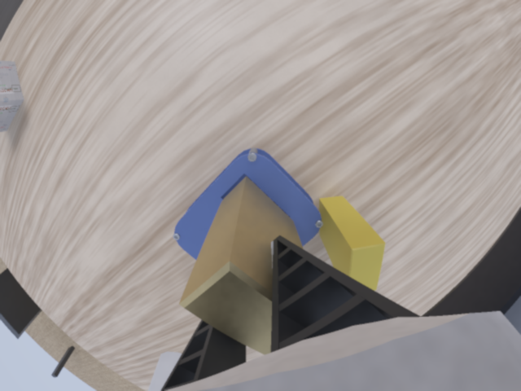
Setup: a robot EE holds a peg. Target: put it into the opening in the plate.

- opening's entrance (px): [255, 207]
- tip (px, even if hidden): [258, 210]
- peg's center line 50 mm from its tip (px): [258, 260]
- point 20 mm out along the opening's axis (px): [254, 222]
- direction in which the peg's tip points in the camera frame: [-0.01, -0.30, 0.95]
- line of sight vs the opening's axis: 22°
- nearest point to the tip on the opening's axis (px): [255, 211]
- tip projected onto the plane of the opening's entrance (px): [258, 206]

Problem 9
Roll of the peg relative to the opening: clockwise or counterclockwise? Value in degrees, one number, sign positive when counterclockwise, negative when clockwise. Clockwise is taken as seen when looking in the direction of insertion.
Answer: 0

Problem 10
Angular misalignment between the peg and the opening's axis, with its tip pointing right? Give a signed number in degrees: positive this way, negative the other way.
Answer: -1

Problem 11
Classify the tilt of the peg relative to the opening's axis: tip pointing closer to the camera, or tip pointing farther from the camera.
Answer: farther

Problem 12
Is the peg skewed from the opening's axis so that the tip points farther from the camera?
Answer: yes
